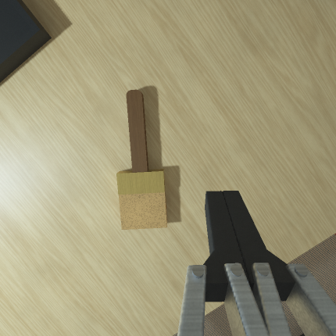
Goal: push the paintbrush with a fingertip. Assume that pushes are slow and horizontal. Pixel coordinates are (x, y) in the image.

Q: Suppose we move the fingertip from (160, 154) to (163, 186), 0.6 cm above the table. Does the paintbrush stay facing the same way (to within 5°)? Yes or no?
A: No
